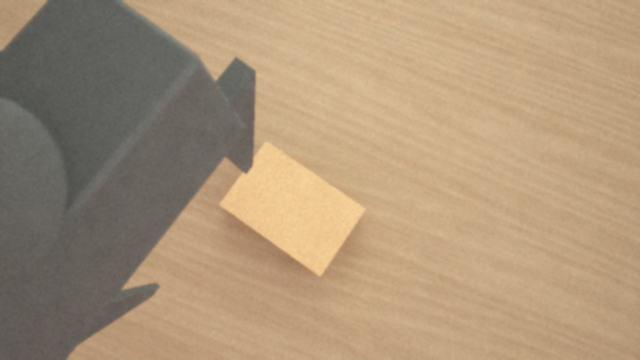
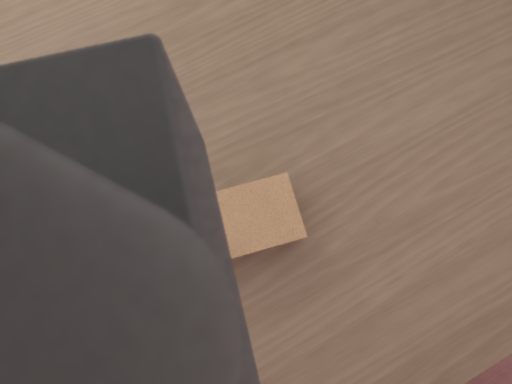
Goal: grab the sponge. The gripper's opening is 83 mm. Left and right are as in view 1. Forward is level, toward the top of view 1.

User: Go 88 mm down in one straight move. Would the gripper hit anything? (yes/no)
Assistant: yes
